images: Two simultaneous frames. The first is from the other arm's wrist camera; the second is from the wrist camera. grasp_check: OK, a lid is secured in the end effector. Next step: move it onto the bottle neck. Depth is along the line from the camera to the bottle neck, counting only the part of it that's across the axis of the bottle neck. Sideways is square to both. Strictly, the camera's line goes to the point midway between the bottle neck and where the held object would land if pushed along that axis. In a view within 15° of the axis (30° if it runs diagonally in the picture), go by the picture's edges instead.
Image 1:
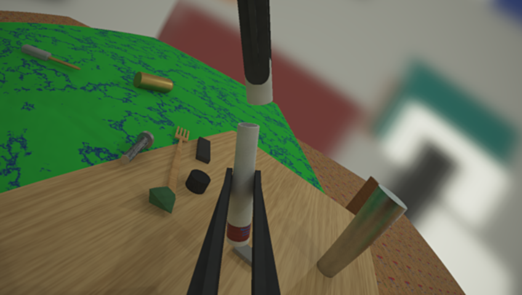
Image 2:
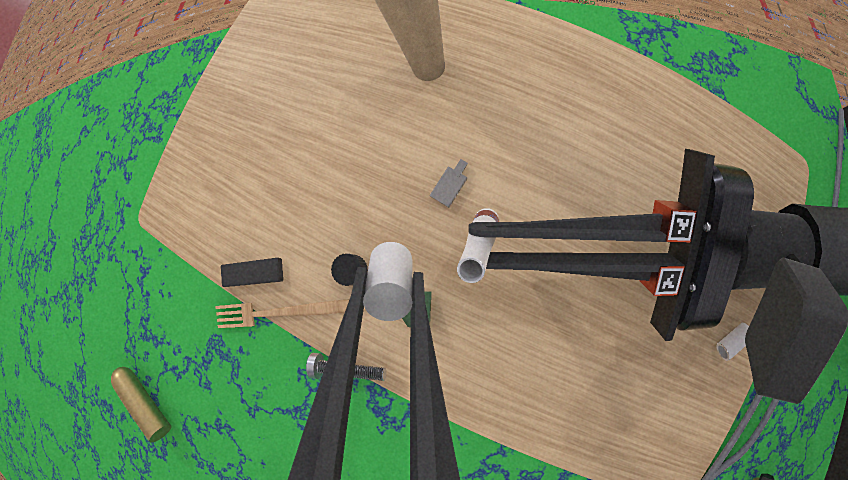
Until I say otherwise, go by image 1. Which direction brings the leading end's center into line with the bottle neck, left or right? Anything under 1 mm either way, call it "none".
left
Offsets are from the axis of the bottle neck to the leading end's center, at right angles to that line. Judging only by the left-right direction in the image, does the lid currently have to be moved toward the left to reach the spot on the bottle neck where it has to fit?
Yes
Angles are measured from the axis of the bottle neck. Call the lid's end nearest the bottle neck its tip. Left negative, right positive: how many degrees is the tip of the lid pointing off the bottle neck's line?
9.7°
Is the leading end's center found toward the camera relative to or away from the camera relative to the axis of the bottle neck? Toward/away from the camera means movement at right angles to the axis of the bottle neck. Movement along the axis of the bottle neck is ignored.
away
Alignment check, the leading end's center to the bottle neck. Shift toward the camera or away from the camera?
toward
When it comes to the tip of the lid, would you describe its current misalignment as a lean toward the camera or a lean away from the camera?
Away
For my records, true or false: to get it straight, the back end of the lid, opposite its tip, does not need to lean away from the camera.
False
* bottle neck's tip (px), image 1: (248, 124)
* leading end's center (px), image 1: (259, 100)
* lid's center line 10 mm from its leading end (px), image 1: (258, 85)
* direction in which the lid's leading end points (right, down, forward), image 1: [0.06, 0.84, 0.54]
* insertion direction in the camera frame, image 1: [-0.11, 0.95, 0.29]
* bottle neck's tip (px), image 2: (470, 270)
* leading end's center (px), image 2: (391, 259)
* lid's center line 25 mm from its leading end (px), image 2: (387, 299)
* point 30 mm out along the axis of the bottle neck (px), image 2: (459, 305)
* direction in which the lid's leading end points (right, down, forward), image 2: [-0.02, -0.49, 0.87]
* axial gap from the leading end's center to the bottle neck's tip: 10 mm
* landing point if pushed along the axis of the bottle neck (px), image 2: (399, 250)
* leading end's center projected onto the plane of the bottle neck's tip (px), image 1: (257, 116)
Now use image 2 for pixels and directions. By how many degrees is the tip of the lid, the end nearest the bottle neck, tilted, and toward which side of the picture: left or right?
18.3° to the left
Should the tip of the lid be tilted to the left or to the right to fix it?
The tip should be tilted to the right.
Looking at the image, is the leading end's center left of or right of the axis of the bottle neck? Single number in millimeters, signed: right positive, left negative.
-29
